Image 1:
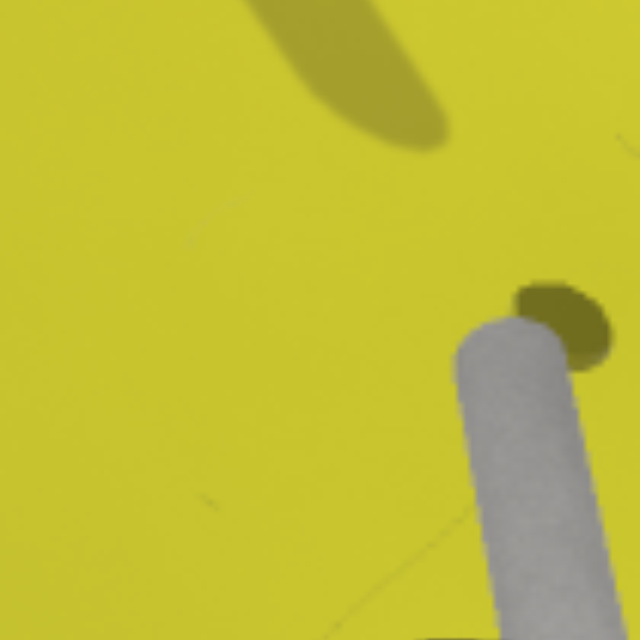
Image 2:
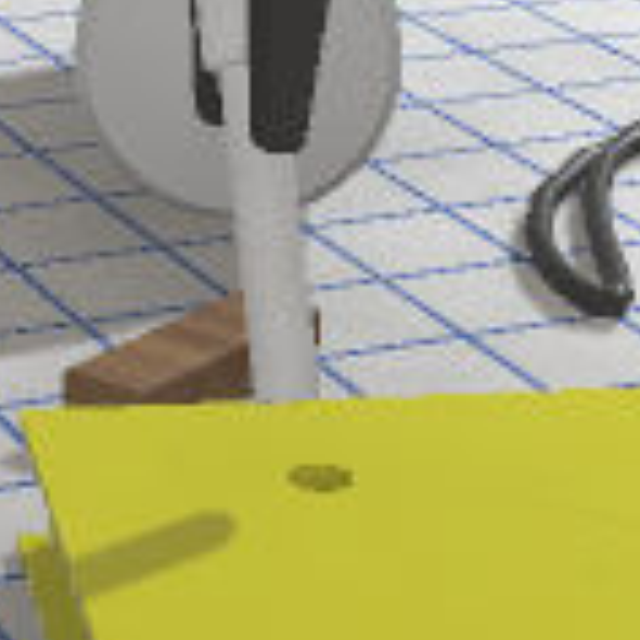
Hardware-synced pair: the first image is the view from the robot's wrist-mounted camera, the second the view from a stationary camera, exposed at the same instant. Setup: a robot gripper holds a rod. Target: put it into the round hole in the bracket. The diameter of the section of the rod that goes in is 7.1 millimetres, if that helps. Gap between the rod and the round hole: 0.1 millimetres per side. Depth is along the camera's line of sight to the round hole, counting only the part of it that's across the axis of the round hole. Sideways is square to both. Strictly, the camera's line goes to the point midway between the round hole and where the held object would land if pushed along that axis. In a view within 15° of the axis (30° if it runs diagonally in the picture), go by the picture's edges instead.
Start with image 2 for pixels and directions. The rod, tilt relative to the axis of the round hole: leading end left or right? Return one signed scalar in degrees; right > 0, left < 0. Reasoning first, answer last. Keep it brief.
Leading end at (288, 401)
30 mm back along its center line: (257, 123)
If it were straight, that would be at (297, 133)
The difference has a component of 41.9 px left
At about 9.33 px/mm, that's 41.9 / 9.33 = 4.5 mm
Its tail end leans asin(4.5 / 30) = 9° that way, so its leading end points right
=> 9
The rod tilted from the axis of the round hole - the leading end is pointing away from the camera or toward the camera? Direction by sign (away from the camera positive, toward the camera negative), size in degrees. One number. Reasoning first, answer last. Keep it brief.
If it were straight, the rod would be seen about 68° from end-on
It's seen about 91° from end-on
Its tail end leans 91 - 68 = 23° away from the camera, so its leading end points toward the camera
=> -23
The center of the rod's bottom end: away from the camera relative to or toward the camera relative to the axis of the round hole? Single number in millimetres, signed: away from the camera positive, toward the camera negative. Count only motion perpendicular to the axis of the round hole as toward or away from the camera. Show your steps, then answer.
Image 2: leading end at (288, 401), round hole at (320, 477)
Image 1: leading end at (509, 364), round hole at (559, 327)
Let g be the gap along the axis, d the offset away from image 2's camera, and s the offset to the right in image 2
s ≈ -3.7 mm
In image 2 it looks 7.8 mm out along the axis: 0.92 g + 0.4 d = 7.8
In image 1 it looks -1.8 mm across the axis (right is positive): 1.0 d + 0.1 s = -1.8
Solving: g = 9.1 mm, d = -1.4 mm
=> -1.4
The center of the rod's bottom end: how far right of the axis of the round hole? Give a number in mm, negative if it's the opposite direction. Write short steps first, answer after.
Leading end at (288, 401), round hole at (320, 477)
Gap along the axis ≈ 9.2 mm
Pushed straight in, it lands at (285, 481)
Its miss has a component of 34.5 px left
Scale that way ≈ 9.24 px/mm
Offset = 34.5 / 9.24 = 3.7 mm
=> -3.7
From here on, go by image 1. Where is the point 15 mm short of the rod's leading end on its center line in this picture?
(539, 516)
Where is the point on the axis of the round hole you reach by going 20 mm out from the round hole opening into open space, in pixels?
(465, 524)
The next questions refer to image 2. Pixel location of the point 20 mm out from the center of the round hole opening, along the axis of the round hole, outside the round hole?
(326, 302)
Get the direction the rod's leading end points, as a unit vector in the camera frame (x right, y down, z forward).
[0.10, 0.98, -0.17]
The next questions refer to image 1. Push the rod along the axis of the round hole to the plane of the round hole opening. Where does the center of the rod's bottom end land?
(552, 277)
